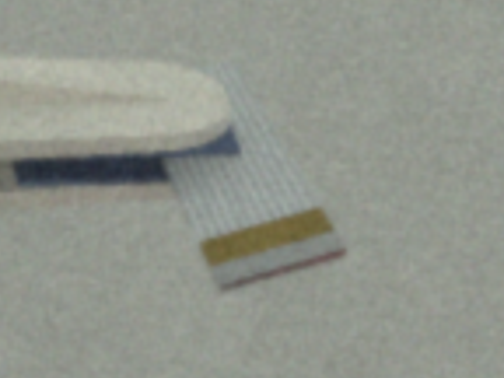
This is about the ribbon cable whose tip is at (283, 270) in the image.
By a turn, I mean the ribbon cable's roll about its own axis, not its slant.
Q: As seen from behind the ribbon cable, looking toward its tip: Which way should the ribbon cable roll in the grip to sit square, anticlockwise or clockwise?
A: anticlockwise

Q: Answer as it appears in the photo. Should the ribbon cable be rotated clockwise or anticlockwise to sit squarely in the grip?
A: clockwise

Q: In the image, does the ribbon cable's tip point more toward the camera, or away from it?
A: toward
